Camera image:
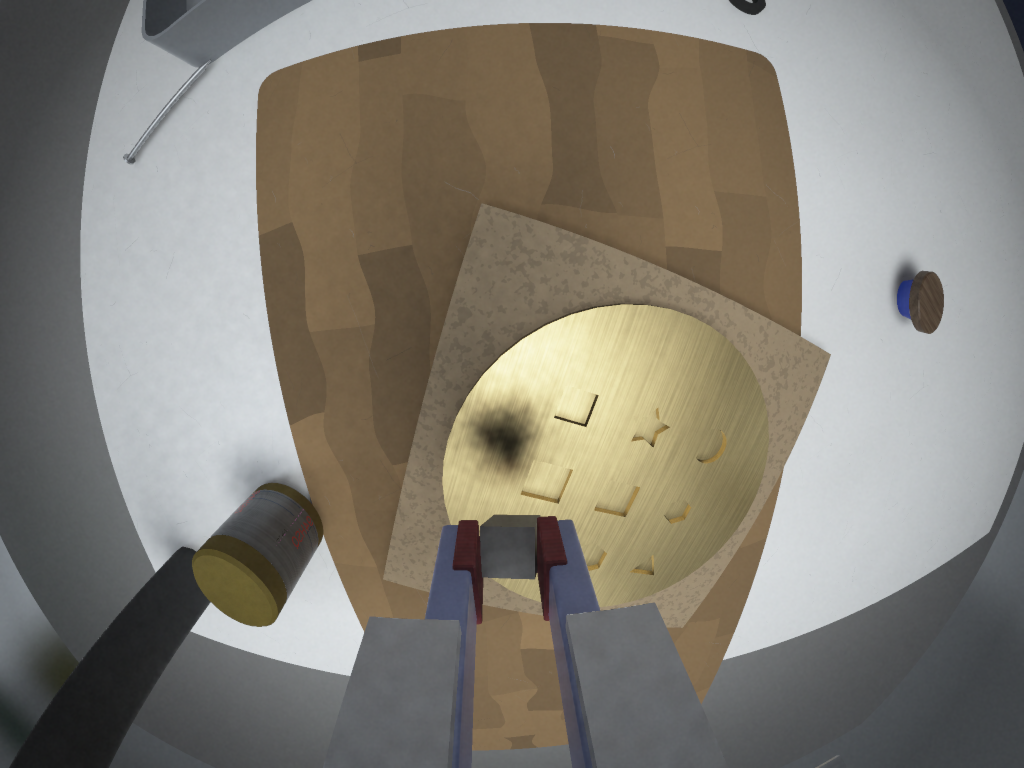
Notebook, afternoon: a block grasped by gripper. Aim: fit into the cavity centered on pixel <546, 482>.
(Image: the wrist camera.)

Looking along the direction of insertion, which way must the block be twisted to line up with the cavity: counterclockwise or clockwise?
clockwise
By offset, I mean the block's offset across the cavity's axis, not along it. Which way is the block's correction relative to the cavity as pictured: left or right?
Right
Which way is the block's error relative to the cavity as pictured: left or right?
Left
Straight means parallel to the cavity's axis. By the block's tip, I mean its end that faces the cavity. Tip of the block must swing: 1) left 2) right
1
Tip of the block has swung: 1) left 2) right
2
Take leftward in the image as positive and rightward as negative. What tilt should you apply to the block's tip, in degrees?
6°
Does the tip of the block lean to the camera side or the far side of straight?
It leans to the far side, by 26°.
